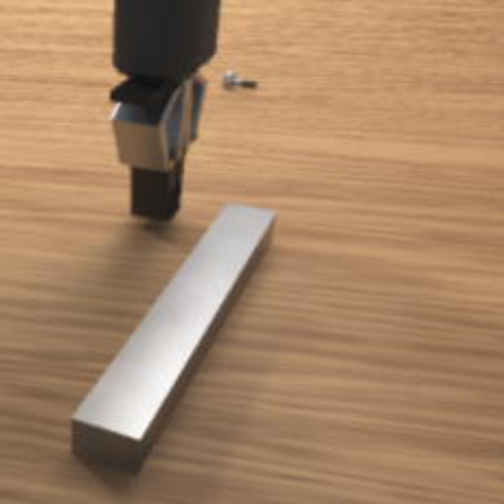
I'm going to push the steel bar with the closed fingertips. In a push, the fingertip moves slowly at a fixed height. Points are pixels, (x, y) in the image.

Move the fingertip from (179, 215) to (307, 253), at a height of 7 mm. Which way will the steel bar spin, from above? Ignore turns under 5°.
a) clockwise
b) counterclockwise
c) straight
a
